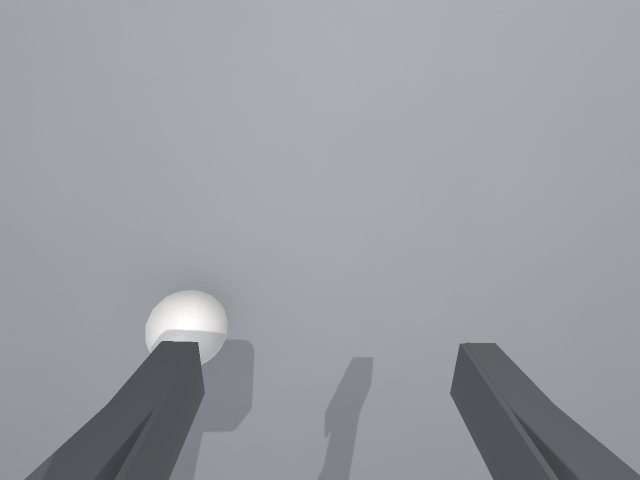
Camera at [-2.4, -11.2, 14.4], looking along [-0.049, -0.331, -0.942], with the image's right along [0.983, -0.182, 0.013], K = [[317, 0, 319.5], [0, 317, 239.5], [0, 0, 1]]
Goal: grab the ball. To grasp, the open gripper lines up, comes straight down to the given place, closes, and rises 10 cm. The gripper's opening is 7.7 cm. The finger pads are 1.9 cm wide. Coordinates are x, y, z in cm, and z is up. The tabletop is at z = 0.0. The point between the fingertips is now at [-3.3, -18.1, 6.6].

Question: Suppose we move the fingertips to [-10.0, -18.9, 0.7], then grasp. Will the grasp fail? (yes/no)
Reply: no

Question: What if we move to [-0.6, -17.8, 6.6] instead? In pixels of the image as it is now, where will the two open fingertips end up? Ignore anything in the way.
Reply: [286, 345] and [543, 347]

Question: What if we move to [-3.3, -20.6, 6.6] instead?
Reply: [225, 428] and [457, 428]

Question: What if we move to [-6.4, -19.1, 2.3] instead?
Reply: [174, 327] and [347, 328]
